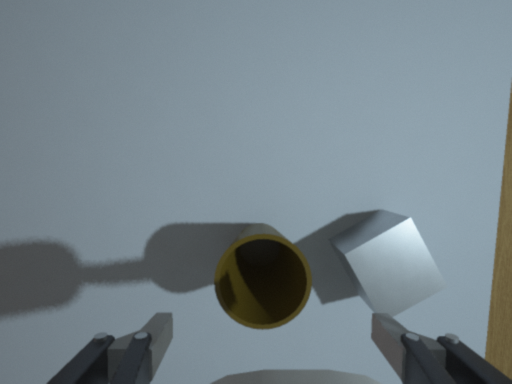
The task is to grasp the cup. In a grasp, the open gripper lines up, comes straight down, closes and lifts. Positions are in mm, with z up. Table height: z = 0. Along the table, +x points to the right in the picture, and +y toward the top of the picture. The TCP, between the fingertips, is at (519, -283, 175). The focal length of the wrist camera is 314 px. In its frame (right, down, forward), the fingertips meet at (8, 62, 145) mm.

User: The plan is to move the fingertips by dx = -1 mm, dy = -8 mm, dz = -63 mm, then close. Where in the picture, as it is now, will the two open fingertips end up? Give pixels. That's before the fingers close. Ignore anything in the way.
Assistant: (195, 290) and (333, 291)

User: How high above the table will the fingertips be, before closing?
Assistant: 112 mm

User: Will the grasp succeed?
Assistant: No.
